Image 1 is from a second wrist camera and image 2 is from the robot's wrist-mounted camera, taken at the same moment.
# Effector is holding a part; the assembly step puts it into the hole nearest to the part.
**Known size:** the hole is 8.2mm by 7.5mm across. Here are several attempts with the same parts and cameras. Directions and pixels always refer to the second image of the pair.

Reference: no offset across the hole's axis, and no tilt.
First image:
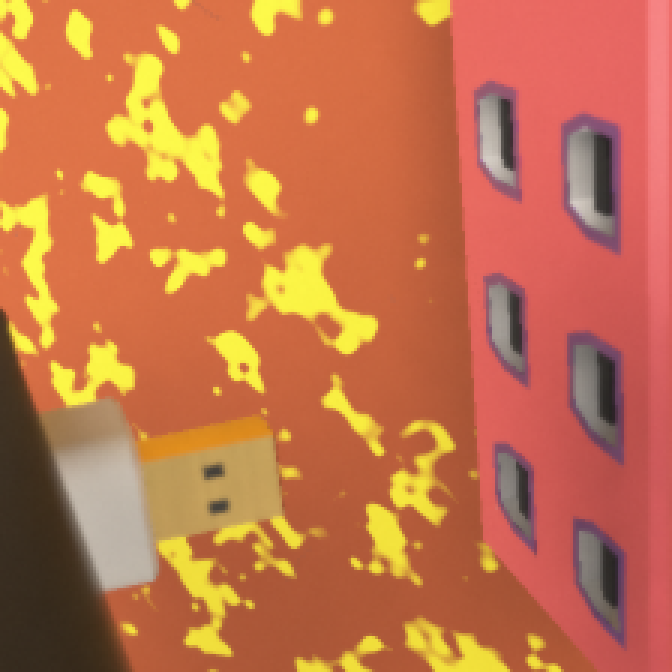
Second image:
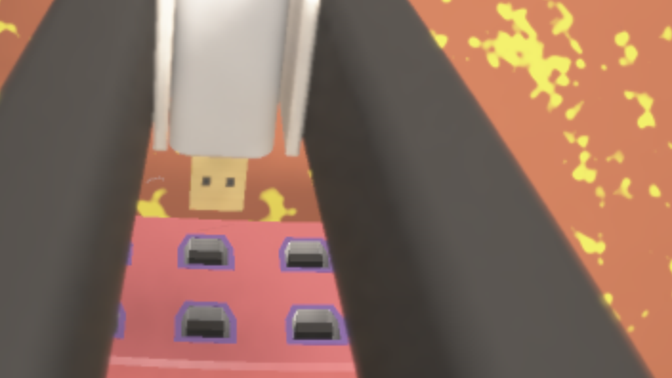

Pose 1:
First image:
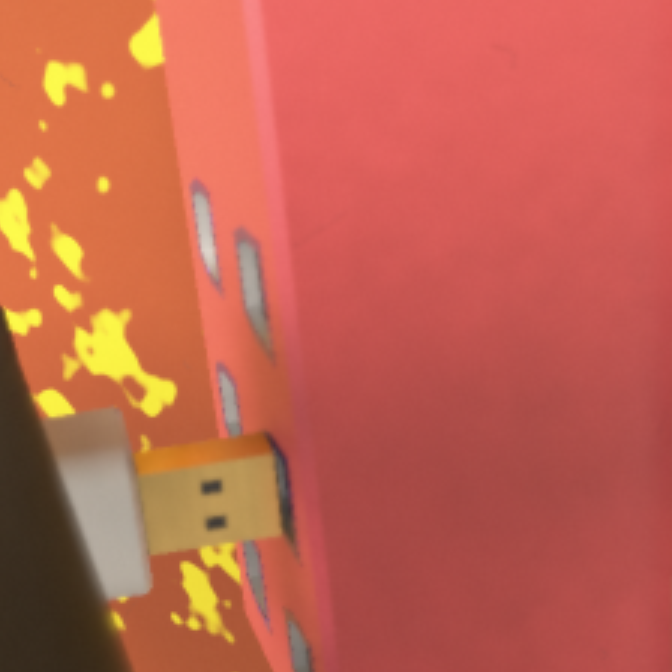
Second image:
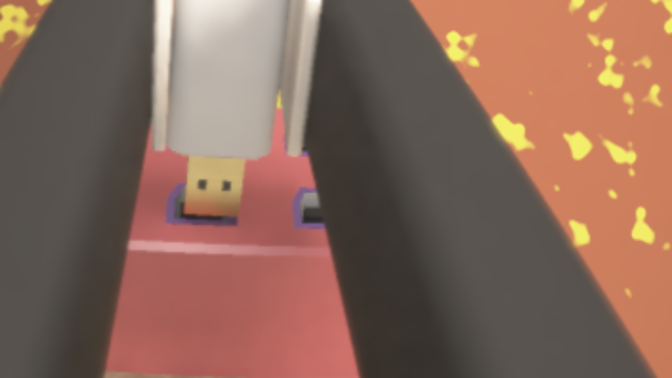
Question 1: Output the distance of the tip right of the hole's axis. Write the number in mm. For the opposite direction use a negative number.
1.4

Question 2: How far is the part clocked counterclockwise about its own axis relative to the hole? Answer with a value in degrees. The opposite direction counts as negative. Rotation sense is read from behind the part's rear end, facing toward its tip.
0

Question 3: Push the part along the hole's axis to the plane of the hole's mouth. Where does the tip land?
[210, 204]

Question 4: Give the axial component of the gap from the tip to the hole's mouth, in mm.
0.4

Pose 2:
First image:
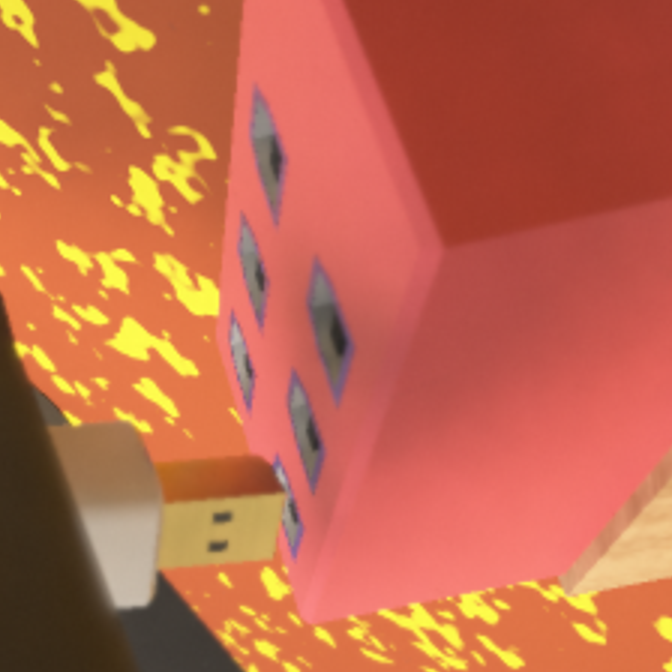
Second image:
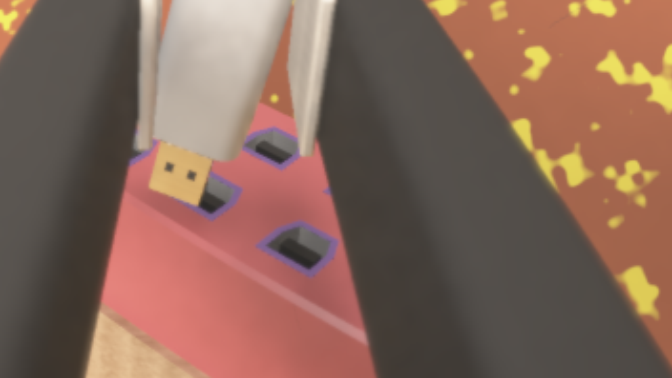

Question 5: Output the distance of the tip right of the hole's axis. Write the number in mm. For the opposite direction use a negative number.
-4.4

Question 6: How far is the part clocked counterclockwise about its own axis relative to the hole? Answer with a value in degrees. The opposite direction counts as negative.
26

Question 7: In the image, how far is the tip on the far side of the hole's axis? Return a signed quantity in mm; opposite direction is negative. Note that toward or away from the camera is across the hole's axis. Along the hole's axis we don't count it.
-4.4

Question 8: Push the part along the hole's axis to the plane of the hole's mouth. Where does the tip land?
[178, 208]

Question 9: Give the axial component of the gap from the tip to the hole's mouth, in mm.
5.0
